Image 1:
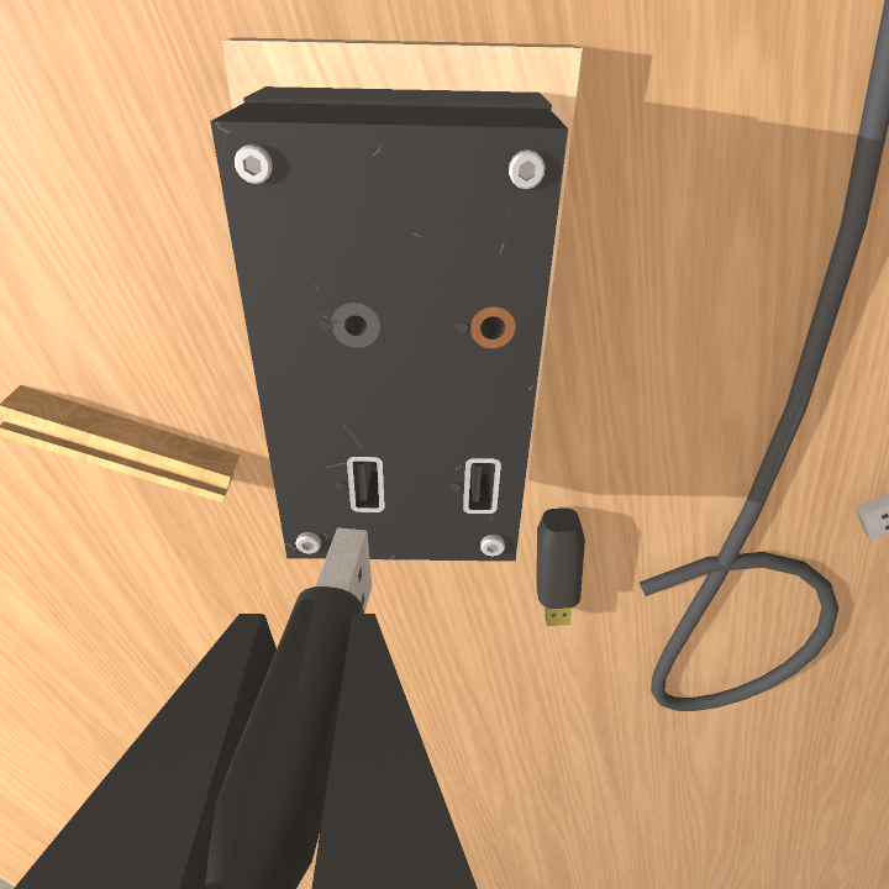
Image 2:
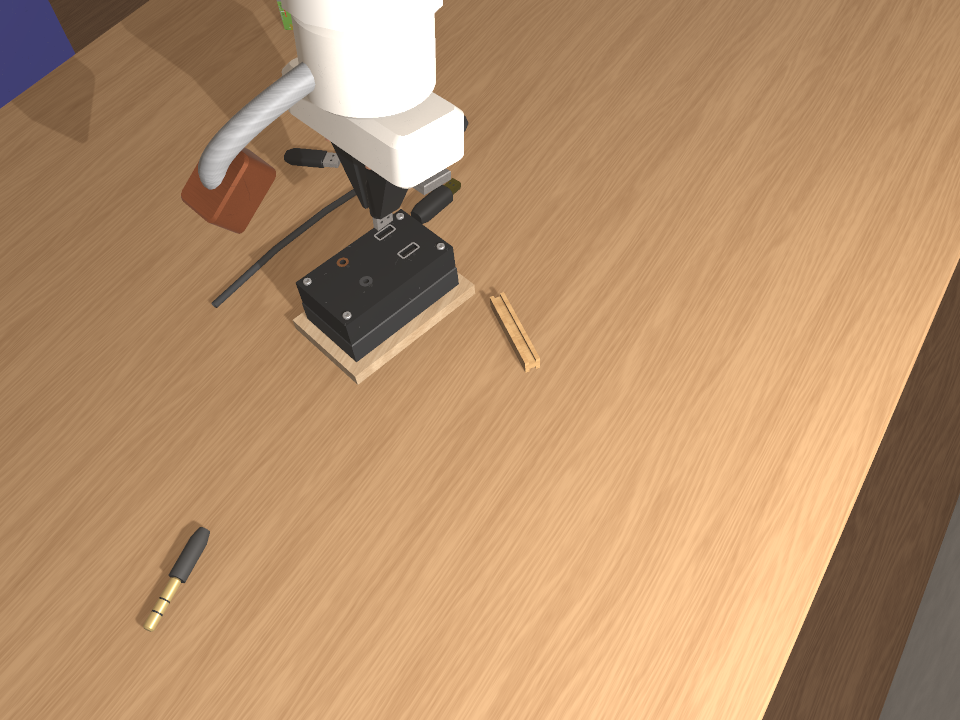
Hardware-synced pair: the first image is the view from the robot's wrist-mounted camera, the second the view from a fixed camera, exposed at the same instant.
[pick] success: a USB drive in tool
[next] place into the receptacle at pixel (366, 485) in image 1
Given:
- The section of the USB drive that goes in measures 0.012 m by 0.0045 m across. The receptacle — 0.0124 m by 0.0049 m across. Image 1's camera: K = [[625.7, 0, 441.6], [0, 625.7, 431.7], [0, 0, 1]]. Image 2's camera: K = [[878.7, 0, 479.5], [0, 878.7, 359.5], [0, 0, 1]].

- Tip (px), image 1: (355, 557)
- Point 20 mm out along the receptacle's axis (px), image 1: (355, 557)
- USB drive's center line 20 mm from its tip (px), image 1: (317, 674)
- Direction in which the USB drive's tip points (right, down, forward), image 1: [0.12, -0.56, 0.82]
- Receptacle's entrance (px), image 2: (408, 250)
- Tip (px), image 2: (383, 223)
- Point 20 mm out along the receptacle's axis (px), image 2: (404, 228)
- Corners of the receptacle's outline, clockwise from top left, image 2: (398, 253), (413, 243), (418, 247), (403, 257)
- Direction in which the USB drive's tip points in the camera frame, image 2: [-0.01, 0.51, 0.86]
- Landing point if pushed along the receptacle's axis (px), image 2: (391, 259)
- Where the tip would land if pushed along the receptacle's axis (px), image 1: (374, 434)

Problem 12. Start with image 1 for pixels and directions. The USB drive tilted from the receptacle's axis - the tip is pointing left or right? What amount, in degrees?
7° right

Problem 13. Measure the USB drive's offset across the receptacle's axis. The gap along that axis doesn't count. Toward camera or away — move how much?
12.9 mm away from the camera.

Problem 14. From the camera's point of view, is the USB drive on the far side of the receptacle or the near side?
The near side
